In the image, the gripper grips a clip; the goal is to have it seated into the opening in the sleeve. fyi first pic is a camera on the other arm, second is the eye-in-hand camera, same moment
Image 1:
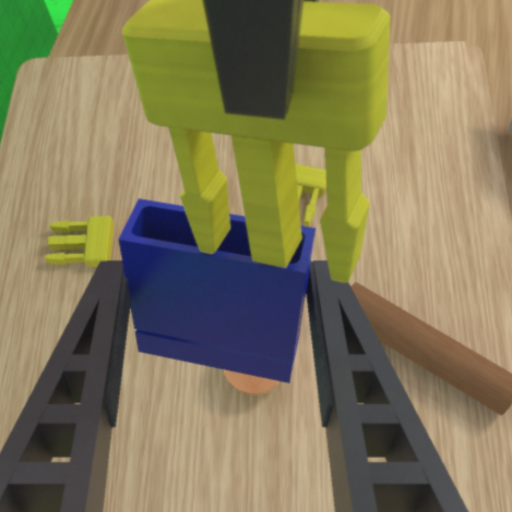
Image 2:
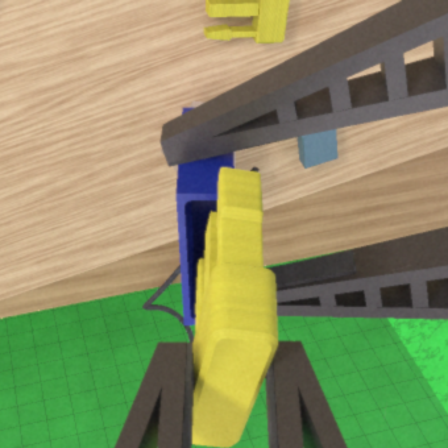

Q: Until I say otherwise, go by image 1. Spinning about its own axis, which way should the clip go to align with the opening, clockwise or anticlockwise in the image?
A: It should go anticlockwise.

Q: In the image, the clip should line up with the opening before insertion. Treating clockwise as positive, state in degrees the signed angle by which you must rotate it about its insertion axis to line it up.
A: -11°

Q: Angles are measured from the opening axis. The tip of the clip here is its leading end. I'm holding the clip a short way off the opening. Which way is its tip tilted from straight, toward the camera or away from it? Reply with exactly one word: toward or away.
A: toward

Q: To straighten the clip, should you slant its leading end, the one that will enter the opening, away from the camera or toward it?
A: away

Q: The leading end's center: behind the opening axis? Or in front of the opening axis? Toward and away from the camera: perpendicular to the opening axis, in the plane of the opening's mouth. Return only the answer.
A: in front

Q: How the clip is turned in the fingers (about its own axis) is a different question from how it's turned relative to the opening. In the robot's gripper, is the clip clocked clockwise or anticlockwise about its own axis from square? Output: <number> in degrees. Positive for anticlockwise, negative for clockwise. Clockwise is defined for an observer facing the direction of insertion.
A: -11

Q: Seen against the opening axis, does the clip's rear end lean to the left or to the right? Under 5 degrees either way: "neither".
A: left

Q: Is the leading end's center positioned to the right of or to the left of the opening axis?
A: right

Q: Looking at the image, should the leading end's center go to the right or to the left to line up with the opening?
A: left

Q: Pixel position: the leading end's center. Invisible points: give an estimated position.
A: [277, 251]

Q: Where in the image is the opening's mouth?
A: [217, 233]

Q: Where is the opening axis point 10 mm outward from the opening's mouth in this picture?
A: [217, 191]

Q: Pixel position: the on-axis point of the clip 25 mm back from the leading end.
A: [261, 125]

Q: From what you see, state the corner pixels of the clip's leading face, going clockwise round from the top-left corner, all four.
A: [216, 223], [362, 252], [347, 283], [198, 251]

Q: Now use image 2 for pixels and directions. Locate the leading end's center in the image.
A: [227, 223]

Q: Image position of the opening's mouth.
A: [207, 264]

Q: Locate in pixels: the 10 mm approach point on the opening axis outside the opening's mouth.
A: [206, 294]

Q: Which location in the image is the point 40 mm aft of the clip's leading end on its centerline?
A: [225, 393]

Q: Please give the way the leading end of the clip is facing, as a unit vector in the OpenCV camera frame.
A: [0.02, -0.82, 0.57]

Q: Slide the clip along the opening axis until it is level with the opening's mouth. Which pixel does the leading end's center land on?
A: [227, 216]

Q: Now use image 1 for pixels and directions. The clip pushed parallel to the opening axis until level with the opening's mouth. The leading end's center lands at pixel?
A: [276, 261]
